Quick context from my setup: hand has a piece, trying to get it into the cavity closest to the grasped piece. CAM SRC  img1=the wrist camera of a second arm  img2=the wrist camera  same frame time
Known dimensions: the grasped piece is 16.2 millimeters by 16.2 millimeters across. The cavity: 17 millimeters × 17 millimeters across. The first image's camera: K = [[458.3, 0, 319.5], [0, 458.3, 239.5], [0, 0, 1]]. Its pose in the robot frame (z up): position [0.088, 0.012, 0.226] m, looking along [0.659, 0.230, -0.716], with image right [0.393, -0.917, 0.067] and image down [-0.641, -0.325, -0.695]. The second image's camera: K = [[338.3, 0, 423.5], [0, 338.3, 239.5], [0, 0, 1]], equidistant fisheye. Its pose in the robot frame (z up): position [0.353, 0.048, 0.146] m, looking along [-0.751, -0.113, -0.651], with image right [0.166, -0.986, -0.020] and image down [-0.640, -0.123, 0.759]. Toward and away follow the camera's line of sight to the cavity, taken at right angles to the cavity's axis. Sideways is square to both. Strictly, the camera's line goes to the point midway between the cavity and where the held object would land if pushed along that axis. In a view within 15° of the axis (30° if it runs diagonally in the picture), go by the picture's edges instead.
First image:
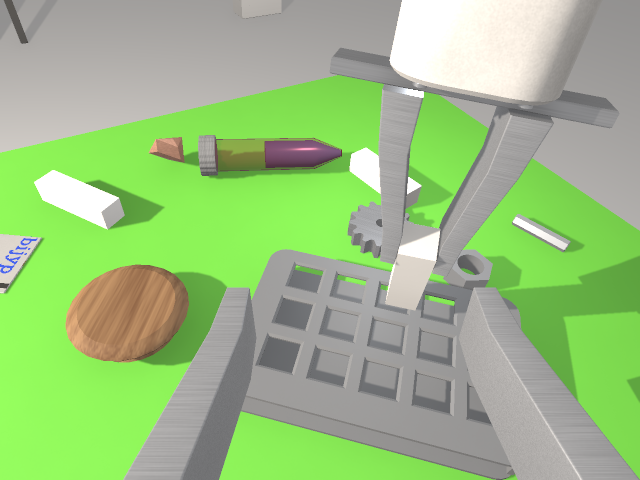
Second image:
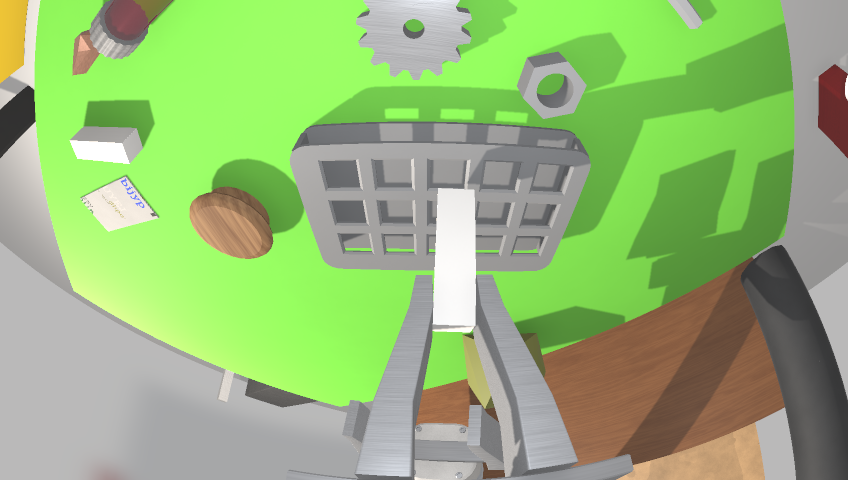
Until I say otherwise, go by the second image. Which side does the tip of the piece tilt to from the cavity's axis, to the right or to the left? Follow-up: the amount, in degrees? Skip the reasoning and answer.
3° right

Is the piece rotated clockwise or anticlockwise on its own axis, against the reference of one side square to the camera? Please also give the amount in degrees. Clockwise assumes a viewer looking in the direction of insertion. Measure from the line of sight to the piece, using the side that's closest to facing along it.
4° clockwise

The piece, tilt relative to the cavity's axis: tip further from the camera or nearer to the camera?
nearer

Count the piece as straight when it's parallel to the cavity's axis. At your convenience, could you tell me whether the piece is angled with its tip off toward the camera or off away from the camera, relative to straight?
Toward

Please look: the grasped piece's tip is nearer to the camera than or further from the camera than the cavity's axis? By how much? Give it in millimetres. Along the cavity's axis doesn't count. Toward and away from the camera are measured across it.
5.1 mm further

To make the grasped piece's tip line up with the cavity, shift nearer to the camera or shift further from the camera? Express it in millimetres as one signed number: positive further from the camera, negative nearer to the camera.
-5.1
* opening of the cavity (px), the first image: [394, 297]
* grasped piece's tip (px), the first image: [402, 293]
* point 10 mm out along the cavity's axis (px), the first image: [397, 286]
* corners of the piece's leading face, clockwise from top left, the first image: [390, 277], [419, 283], [415, 310], [385, 304]
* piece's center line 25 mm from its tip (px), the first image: [408, 274]
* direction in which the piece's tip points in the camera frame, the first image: [0.03, 0.48, 0.88]
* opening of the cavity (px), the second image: [448, 175]
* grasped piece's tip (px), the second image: [455, 198]
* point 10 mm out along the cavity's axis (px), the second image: [448, 189]
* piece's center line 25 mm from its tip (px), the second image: [454, 247]
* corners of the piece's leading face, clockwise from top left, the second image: [438, 187], [474, 189], [470, 207], [437, 206]
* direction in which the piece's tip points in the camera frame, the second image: [0.05, -0.91, 0.41]
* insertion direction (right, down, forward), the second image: [0.02, -0.76, 0.65]
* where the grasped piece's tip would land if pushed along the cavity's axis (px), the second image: [454, 183]
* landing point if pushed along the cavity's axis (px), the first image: [398, 305]
